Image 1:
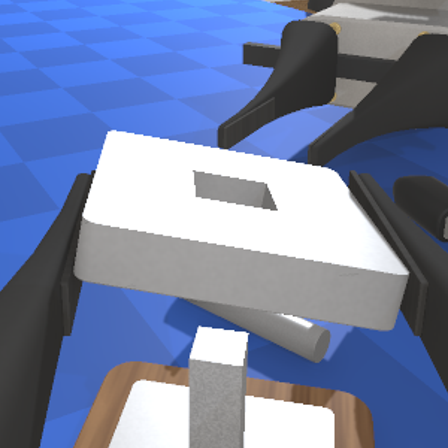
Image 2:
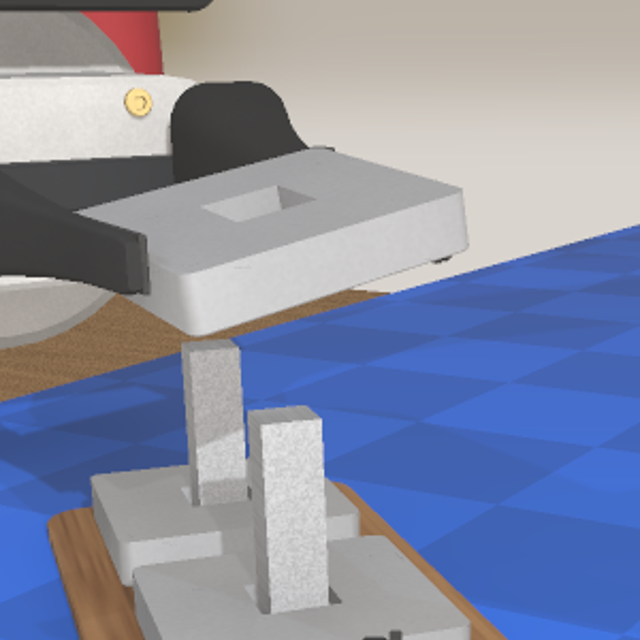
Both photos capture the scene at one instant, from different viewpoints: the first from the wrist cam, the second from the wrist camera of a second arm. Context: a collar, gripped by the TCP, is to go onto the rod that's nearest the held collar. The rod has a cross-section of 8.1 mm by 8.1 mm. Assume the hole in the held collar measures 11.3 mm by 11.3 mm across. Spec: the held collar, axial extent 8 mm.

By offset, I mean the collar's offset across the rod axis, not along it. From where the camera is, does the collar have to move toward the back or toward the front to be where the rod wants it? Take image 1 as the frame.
back

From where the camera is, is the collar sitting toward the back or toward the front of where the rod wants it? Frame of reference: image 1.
front

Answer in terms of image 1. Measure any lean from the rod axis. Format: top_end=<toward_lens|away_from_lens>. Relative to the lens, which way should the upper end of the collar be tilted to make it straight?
top_end=toward_lens

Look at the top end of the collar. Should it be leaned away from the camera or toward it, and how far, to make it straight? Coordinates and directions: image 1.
Toward the camera, 5.9 degrees

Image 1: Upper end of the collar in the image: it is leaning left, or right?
right

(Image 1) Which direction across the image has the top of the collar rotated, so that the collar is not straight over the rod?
Right

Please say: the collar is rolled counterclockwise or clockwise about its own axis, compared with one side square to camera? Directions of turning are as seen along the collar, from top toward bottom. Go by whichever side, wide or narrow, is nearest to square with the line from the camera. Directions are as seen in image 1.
counterclockwise

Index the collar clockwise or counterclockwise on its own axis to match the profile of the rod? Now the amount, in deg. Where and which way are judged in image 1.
clockwise, 12.5 degrees

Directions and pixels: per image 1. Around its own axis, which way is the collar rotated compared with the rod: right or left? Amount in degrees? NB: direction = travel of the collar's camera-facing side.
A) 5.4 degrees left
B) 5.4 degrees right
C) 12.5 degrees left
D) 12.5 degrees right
D
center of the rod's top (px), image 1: (219, 345)
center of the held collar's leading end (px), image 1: (222, 238)
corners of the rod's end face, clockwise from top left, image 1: (198, 326), (248, 332), (242, 366), (189, 358)
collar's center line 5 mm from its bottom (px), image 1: (229, 206)
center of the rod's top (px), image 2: (283, 414)
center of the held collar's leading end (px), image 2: (268, 259)
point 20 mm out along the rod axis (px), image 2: (276, 263)
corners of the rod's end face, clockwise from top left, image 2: (247, 410), (305, 405), (321, 418), (261, 425)
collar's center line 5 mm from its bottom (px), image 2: (261, 222)
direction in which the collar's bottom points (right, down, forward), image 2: [0.12, 0.88, 0.47]
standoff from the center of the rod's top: 20.3 mm
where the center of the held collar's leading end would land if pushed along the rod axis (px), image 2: (276, 410)
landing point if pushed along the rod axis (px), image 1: (220, 355)

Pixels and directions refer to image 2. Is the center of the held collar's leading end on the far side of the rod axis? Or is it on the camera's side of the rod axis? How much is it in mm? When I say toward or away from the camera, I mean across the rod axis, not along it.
far side, 2.3 mm

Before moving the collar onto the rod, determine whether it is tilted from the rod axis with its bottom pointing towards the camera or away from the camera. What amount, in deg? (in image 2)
away, 9.1 degrees

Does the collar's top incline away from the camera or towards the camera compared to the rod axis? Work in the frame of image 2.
towards
